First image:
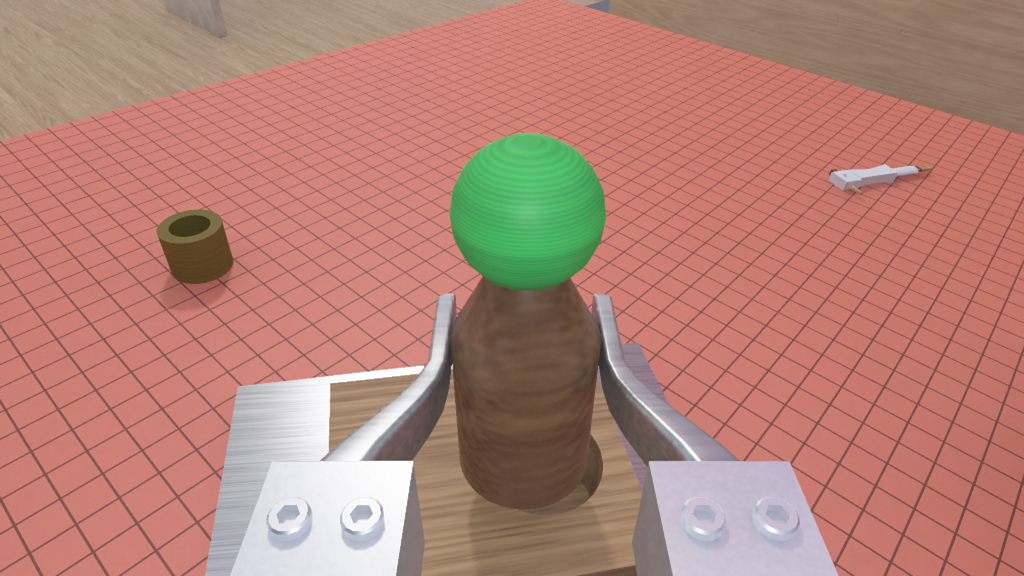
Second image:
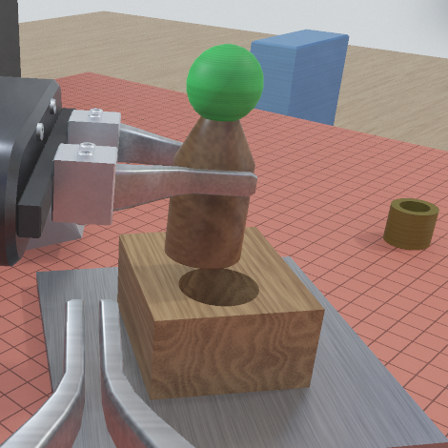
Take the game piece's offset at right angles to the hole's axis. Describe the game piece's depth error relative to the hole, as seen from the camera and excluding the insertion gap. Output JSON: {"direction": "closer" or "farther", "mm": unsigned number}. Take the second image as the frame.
{"direction": "farther", "mm": 3.7}

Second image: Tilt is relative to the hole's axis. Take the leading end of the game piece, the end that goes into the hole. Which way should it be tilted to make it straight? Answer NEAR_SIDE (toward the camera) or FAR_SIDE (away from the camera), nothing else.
FAR_SIDE

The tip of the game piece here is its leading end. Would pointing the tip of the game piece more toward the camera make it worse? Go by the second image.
Yes

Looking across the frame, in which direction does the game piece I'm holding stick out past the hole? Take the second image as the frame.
To the left.

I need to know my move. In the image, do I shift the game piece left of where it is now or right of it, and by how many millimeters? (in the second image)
Right of it, 6.4 mm

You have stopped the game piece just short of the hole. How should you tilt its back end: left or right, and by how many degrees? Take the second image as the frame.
Left, 2°
